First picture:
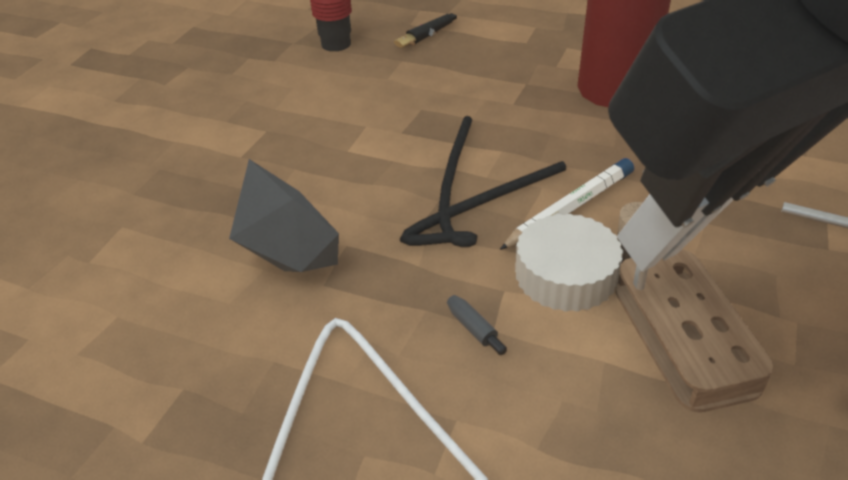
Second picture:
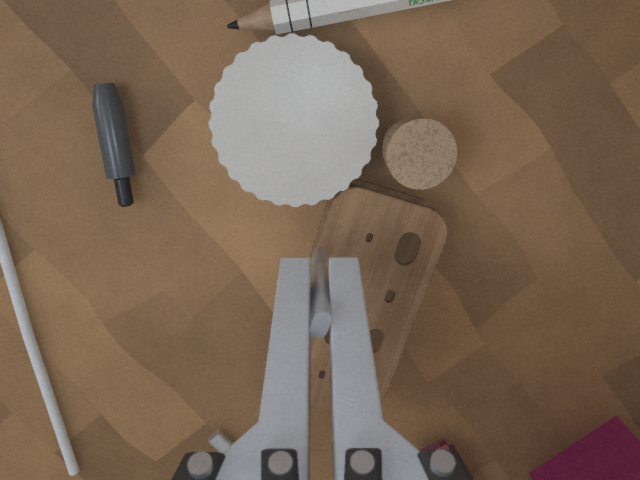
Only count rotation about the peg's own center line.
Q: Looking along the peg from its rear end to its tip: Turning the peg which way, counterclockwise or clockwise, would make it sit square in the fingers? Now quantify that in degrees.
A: Counterclockwise, 20°
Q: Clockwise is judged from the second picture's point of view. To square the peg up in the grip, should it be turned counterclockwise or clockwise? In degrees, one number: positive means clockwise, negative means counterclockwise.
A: -20
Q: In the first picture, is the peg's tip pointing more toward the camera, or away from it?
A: Away
